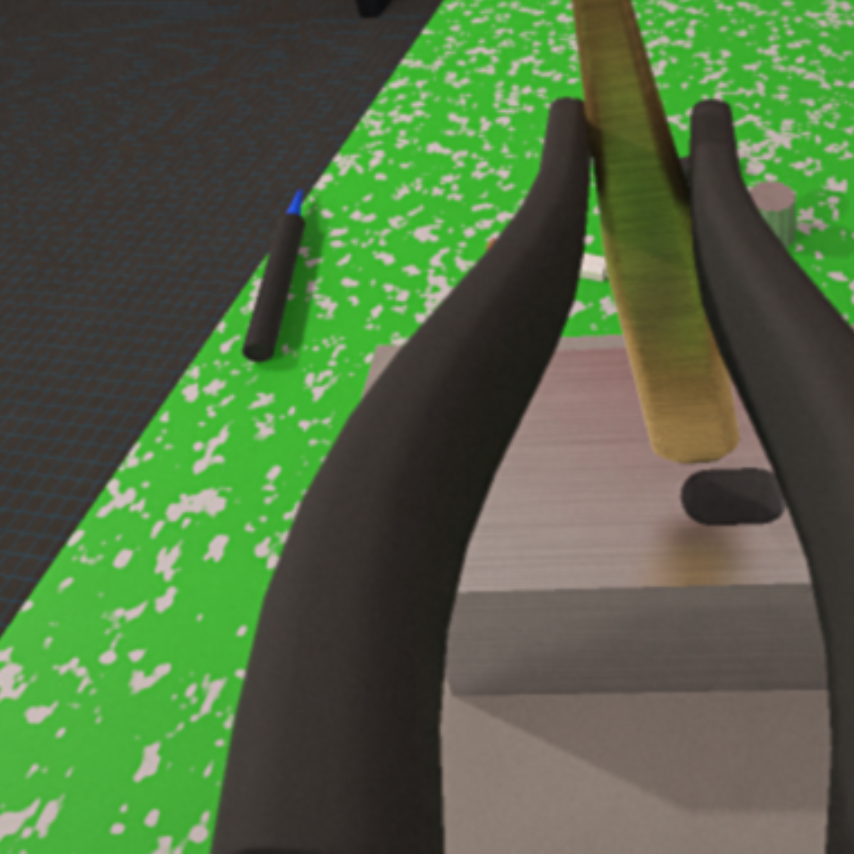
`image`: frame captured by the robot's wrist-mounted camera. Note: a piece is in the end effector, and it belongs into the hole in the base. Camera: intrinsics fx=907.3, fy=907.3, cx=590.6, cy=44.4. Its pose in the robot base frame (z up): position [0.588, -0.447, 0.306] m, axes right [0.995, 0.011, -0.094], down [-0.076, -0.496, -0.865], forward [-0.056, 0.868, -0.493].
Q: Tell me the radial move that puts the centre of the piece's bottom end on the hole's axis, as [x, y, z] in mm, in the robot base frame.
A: [6.3, -0.6, 0.0]
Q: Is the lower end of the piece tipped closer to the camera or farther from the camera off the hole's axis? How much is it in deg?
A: 1.0° farther
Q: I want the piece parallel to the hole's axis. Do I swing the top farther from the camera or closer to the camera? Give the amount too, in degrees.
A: 1.0° farther
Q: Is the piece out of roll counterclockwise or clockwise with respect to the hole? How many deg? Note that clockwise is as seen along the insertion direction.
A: 1.4° clockwise
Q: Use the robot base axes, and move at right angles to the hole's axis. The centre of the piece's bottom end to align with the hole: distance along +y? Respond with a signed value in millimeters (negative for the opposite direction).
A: -0.6
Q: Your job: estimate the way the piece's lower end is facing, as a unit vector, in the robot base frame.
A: [0.10, 0.01, -0.99]
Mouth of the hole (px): (733, 496)
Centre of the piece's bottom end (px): (698, 451)
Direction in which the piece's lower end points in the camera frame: [0.19, 0.85, 0.49]
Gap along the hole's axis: 13.0 mm
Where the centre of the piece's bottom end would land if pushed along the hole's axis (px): (700, 494)
